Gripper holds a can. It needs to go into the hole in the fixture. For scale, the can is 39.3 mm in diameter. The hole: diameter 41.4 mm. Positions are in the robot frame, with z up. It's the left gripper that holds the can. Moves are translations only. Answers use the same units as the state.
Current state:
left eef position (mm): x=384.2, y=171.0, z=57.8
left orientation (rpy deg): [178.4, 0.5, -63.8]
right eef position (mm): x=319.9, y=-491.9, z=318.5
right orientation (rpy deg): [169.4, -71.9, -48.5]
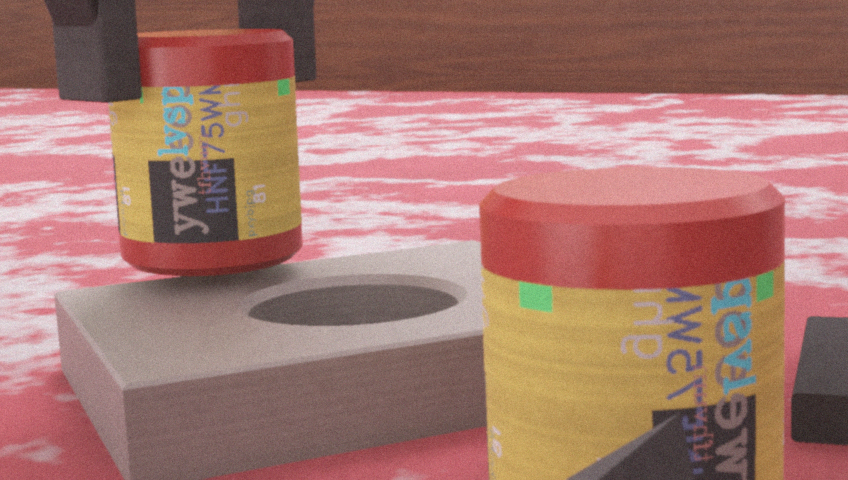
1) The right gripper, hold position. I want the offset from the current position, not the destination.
x=0.0, y=0.0, z=0.0

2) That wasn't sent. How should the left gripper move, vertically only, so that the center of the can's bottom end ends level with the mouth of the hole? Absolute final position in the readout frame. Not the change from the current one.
x=384.2, y=171.0, z=54.0

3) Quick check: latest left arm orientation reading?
[178.4, 0.5, -63.8]
